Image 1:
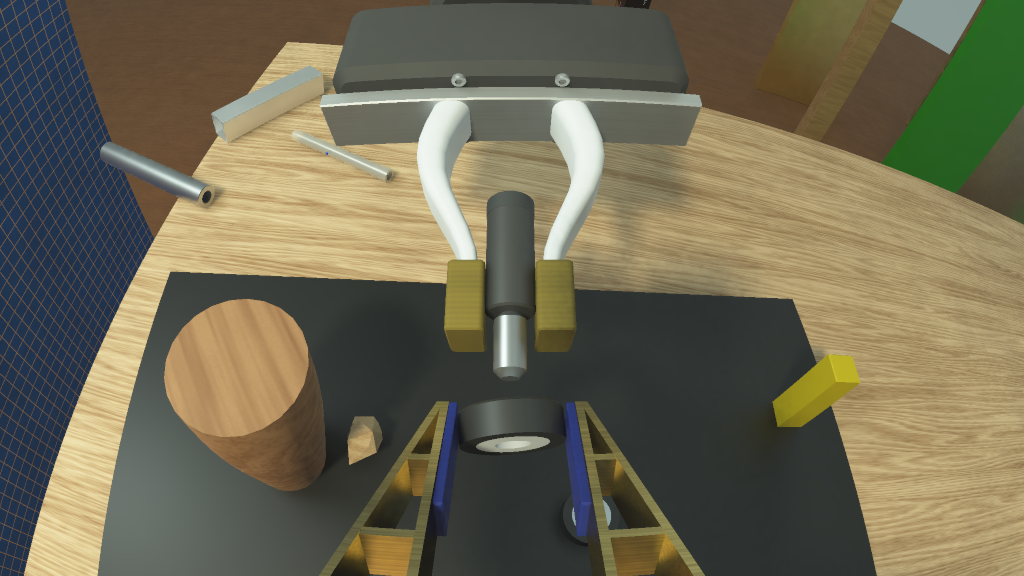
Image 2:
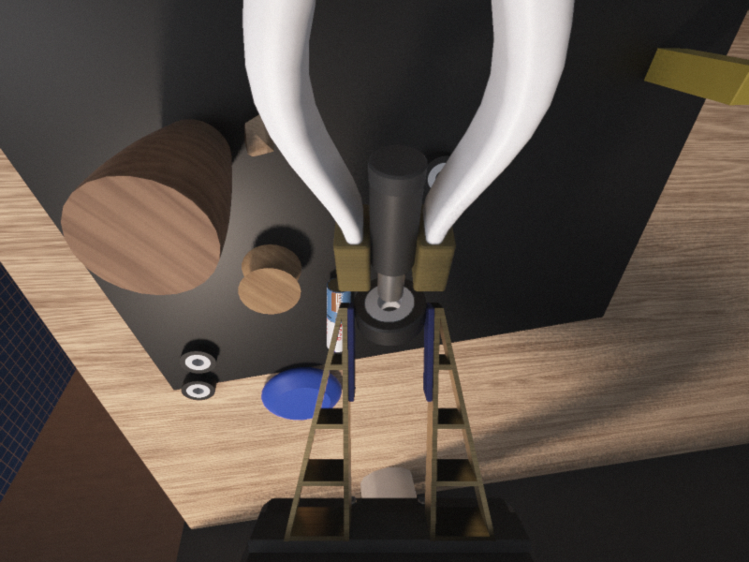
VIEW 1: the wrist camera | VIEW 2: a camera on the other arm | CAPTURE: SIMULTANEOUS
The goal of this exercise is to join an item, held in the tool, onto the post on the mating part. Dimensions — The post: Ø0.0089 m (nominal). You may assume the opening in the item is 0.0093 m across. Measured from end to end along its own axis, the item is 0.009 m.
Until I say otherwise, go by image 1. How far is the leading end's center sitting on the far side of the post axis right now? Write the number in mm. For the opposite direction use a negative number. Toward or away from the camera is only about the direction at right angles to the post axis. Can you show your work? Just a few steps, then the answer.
Image 1: leading end at x=510, y=411, post at x=510, y=378
Image 2: leading end at x=389, y=301, post at x=390, y=295
Let g be the gap along the axis, d the offset away from image 1's camera, and s the offset to the right in image 1
s ≈ 0.0 mm
In image 1 it looks 8.6 mm out along the axis: 0.96 g + 0.26 d = 8.6
In image 2 it looks 2.3 mm out along the axis: 0.6 g - 0.8 d - 0.06 s = 2.3
Solving: g = 8.1 mm, d = 3.2 mm
So: +3.2
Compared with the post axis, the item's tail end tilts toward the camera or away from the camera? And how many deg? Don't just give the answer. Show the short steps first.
If it were straight, the item would be seen about 78° from end-on
It's seen about 75° from end-on
Its tail end leans 78 - 75 = 3° toward the camera, so its leading end points away from the camera
So: Toward, 3 degrees
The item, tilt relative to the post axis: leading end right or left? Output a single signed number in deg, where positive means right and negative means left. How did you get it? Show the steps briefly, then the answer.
Leading end at x=510, y=411
10 mm back along its center line: x=513, y=448
If it were straight, that would be at x=510, y=449
The difference has a component of 3.0 px right
At about 3.92 px/mm, that's 3.0 / 3.92 = 0.8 mm
Its tail end leans asin(0.8 / 10) = 5° that way, so its leading end points left
So: -5
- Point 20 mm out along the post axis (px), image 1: x=510, y=455
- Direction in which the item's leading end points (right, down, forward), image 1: [-0.08, -0.88, 0.48]
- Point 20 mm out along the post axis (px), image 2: x=388, y=325
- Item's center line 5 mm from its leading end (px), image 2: x=390, y=309
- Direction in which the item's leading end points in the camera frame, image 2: [-0.08, -0.67, -0.73]
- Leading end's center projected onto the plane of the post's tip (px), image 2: x=390, y=288
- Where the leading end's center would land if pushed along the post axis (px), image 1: x=510, y=381
